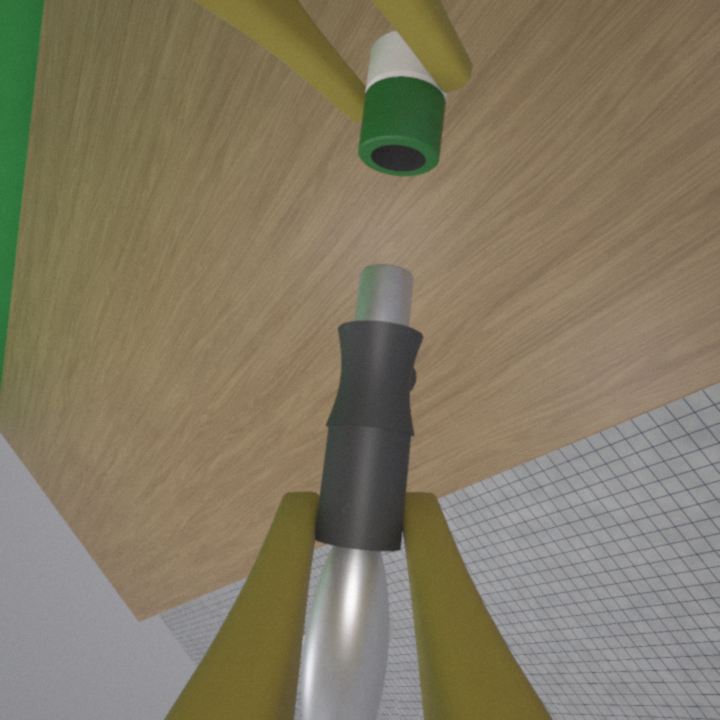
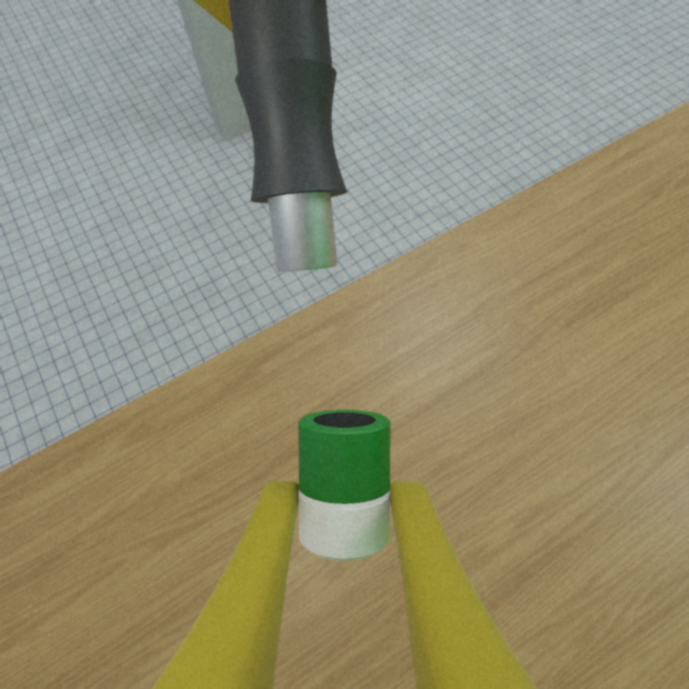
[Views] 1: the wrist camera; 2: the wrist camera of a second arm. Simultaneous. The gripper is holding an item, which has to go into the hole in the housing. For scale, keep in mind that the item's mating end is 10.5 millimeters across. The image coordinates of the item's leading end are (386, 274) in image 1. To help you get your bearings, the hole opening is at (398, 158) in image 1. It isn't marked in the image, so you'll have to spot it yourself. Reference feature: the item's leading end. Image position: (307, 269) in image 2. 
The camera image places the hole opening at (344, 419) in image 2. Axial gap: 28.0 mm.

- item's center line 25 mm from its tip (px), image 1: (372, 402)
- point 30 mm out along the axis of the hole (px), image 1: (381, 295)
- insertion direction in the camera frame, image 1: [0.12, -0.99, 0.08]
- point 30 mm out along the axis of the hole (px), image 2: (344, 260)
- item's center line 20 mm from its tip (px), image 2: (293, 145)
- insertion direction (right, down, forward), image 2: [0.00, 1.00, 0.09]
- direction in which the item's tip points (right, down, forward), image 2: [0.10, 0.98, 0.20]
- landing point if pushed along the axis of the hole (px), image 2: (308, 429)
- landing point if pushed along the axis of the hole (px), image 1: (403, 136)
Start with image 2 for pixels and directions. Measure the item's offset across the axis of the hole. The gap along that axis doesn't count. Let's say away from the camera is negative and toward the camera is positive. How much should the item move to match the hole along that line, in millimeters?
-6.9 mm
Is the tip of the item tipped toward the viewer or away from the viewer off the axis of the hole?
away
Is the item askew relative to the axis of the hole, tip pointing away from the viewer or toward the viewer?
away
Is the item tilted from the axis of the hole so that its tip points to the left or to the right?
right
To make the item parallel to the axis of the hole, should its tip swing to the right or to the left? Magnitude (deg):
left, 6°
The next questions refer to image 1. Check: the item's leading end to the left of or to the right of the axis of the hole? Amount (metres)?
right, 0.0006 m
